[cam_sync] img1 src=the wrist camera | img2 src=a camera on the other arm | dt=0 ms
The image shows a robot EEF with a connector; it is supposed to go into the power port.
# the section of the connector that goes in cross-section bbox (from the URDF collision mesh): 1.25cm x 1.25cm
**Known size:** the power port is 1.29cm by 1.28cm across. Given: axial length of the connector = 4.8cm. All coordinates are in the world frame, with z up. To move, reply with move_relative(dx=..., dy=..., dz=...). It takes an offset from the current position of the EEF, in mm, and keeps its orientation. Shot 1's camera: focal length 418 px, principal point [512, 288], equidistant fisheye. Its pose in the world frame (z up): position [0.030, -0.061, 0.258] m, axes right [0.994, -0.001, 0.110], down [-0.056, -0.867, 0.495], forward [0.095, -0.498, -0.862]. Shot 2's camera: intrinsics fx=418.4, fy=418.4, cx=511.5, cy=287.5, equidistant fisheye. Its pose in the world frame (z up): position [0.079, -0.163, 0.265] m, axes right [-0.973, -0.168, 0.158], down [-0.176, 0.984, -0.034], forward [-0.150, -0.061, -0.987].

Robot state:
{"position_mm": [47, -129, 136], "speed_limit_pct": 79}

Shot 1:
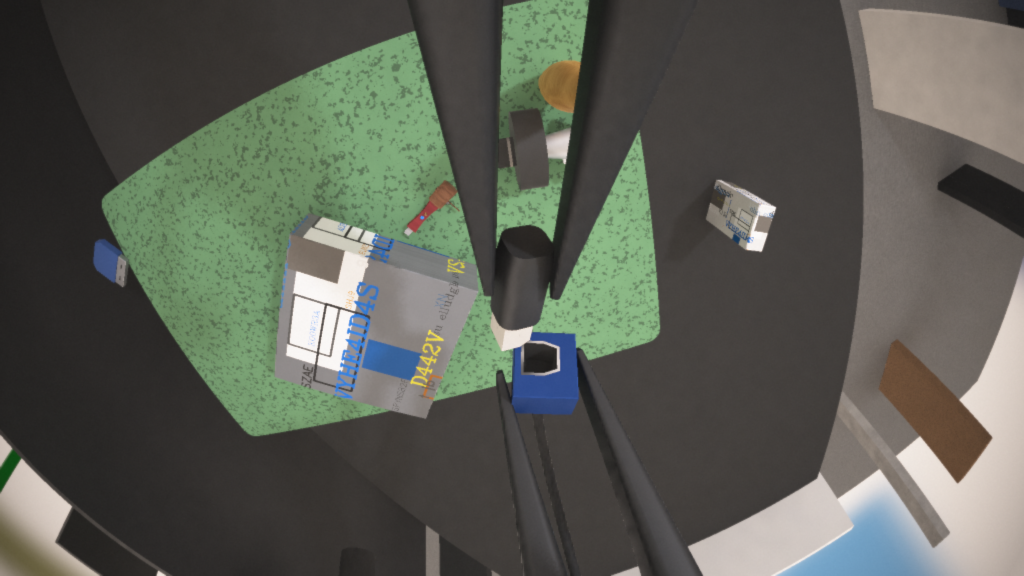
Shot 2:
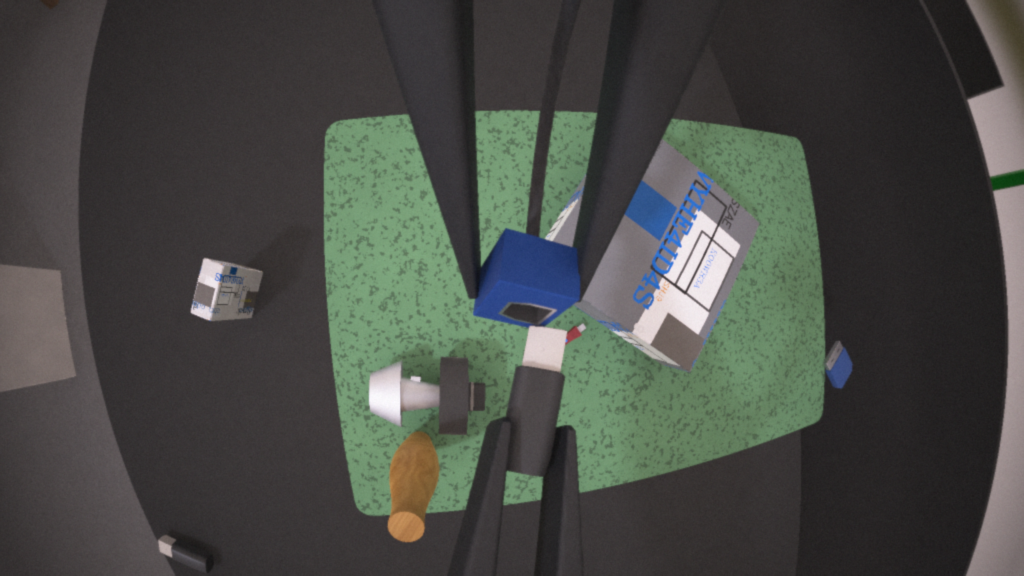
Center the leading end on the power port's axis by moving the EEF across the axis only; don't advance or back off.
move_relative(dx=11, dy=-4, dz=9)
